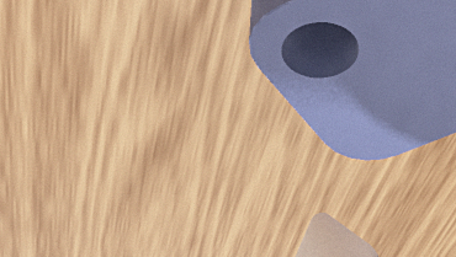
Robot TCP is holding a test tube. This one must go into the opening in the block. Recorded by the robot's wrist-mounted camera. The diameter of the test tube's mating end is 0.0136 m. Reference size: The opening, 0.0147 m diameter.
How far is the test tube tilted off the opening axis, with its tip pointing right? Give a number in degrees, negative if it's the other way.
-8

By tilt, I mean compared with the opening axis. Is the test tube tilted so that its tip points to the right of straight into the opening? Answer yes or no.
no

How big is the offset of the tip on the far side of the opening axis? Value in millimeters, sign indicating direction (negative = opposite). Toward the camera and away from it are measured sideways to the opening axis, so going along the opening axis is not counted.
2.1

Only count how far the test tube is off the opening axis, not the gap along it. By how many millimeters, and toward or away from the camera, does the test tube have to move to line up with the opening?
2.1 mm toward the camera.

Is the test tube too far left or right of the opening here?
left

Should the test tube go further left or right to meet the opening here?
right

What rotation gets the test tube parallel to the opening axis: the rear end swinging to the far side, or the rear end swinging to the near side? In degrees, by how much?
far side, 17°
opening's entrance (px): (320, 50)
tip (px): (320, 221)
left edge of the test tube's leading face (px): (310, 223)
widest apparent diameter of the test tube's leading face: 22 px
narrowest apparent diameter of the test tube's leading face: 17 px
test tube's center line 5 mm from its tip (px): (326, 242)
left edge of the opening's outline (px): (281, 52)
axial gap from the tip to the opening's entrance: 36.3 mm
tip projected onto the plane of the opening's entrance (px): (316, 59)
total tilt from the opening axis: 19°
